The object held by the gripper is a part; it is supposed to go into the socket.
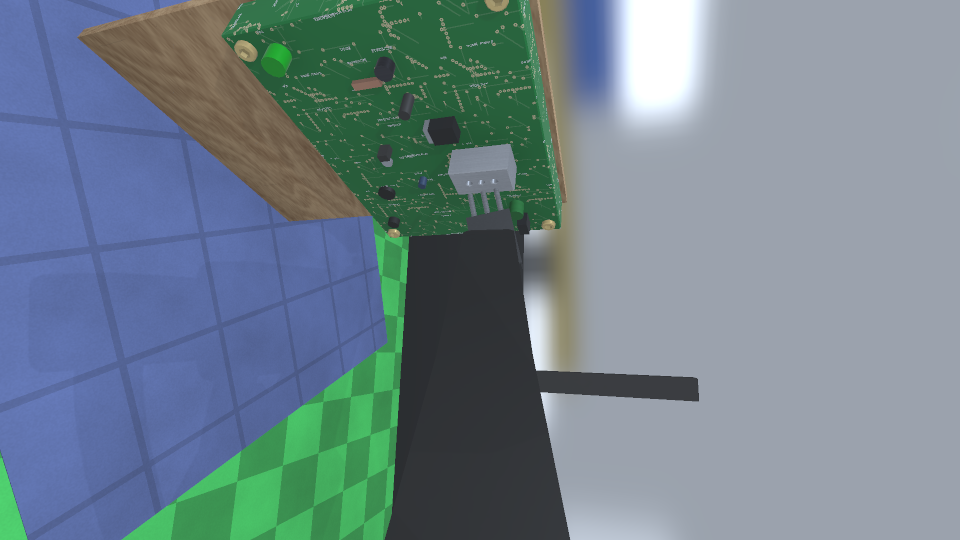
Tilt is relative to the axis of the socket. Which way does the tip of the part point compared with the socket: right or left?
Left
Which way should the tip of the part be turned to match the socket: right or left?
Right
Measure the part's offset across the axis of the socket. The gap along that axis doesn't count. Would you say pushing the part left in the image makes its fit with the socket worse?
No
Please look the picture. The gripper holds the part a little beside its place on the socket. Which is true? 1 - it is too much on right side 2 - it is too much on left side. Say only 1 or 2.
1
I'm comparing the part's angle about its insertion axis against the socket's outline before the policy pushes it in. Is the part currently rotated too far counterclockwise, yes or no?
No.
